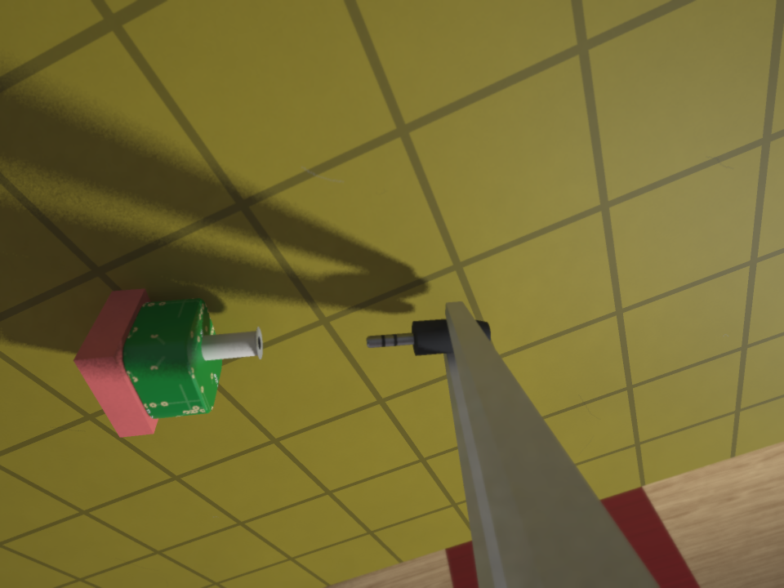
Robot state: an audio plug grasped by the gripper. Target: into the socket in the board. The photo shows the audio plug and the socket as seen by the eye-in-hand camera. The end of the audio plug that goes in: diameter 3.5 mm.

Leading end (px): x=366, y=342
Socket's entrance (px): x=259, y=342
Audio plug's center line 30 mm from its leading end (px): x=467, y=334
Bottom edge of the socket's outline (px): x=259, y=349
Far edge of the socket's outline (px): x=260, y=342
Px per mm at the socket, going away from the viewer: 0.7
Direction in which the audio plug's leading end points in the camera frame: [-0.99, 0.07, -0.12]
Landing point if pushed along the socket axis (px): x=258, y=352
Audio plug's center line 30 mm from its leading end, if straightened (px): x=468, y=332

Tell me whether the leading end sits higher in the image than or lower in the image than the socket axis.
Lower

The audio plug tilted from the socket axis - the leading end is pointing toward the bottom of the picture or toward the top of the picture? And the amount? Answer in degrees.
Up, 1 deg

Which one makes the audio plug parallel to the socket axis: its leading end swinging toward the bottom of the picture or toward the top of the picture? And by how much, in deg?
Down, 1 deg

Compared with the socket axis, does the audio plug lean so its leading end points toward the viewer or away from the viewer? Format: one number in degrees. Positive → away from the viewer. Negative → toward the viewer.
-2
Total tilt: 2 deg
